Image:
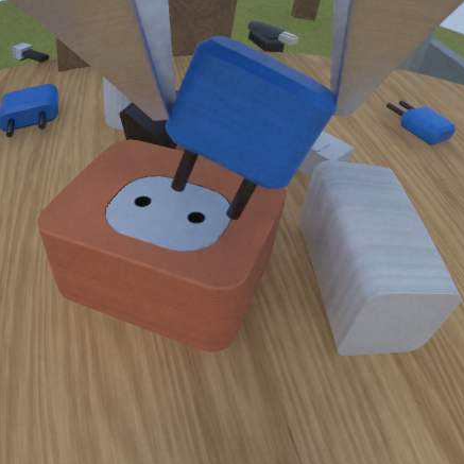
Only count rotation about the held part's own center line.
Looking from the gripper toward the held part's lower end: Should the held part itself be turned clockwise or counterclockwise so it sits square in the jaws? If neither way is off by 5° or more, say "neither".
Counterclockwise
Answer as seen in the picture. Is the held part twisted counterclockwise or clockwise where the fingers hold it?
Clockwise
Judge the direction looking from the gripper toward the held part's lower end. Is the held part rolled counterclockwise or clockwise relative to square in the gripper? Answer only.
Clockwise
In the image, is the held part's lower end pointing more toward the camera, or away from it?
Away
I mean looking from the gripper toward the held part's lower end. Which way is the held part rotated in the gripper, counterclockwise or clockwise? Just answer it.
Clockwise
